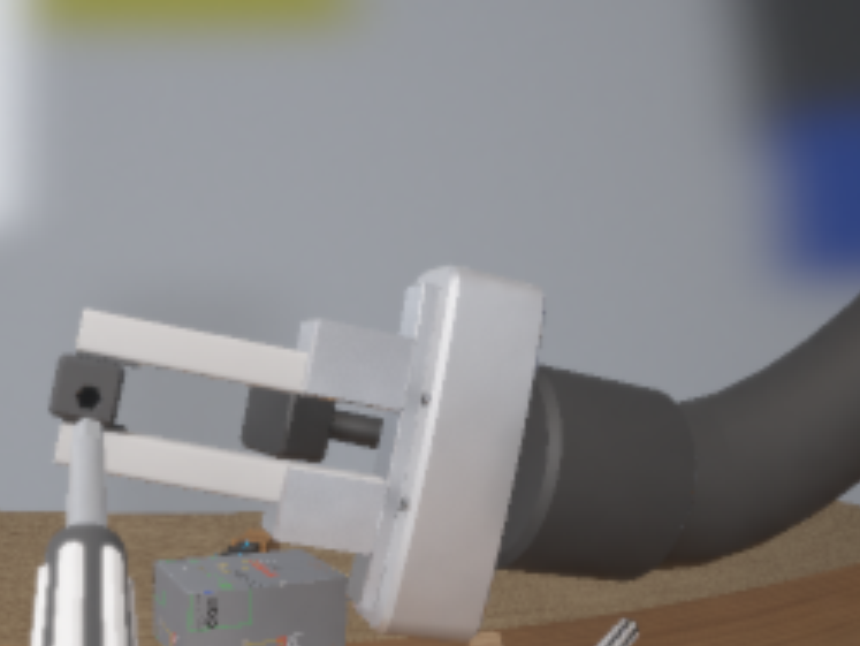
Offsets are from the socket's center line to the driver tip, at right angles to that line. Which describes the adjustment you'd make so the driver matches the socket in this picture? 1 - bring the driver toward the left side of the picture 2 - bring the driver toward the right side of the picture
2
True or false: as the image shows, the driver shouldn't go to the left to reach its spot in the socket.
True
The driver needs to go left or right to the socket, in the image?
Right
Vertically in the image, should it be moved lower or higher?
Higher
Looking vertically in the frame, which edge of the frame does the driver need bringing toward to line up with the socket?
The top edge
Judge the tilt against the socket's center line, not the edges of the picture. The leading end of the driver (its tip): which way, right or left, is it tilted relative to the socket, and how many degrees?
Right, 2.2°
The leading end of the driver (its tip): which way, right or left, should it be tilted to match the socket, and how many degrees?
Left, 2.2°
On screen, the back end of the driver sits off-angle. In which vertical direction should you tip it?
Up
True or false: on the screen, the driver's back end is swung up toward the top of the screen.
False
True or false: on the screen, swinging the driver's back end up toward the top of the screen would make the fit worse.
False
